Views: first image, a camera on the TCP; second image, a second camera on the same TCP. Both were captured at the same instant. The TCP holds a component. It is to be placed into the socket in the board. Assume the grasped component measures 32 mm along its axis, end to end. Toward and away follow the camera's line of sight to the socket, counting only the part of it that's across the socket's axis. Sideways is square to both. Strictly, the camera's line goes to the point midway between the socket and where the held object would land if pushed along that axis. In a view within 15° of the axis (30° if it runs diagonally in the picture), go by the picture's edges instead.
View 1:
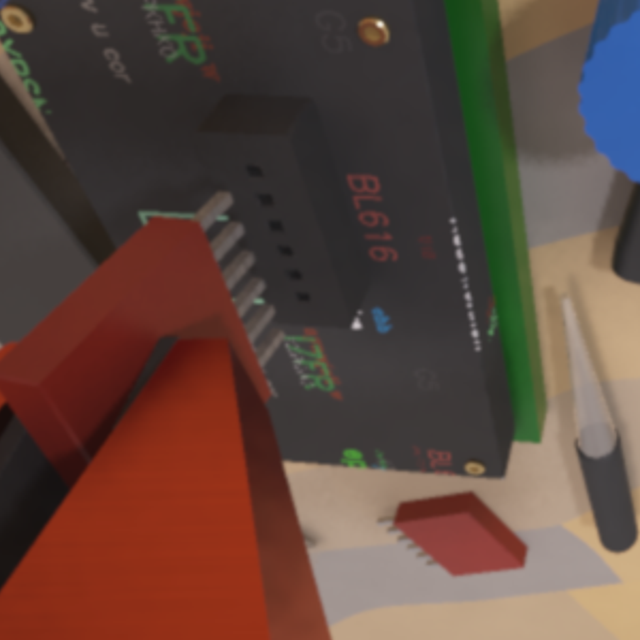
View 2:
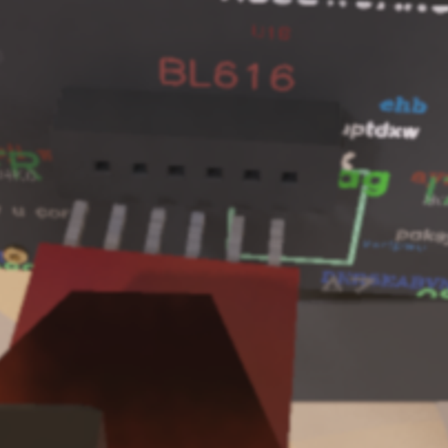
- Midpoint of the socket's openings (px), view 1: (279, 239)
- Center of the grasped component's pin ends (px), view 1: (254, 269)
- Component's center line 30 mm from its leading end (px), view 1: (92, 459)
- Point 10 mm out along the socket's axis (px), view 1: (249, 292)
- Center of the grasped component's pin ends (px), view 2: (178, 213)
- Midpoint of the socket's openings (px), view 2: (195, 173)
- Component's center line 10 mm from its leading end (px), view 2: (166, 283)
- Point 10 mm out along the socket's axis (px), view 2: (188, 230)
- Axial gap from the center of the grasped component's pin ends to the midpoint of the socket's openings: 0.72 cm
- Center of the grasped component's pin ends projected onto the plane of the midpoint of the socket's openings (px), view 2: (184, 173)
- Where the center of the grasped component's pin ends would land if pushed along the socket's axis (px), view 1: (276, 232)

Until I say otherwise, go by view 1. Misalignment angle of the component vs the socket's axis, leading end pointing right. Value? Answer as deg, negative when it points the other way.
8

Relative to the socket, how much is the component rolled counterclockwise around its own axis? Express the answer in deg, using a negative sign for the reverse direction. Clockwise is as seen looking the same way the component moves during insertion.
1

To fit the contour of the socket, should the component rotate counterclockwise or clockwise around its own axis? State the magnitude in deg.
Clockwise, 1°

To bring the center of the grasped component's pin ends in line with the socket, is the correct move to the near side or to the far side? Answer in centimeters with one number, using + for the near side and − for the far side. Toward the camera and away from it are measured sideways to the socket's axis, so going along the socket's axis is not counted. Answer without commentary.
-0.12
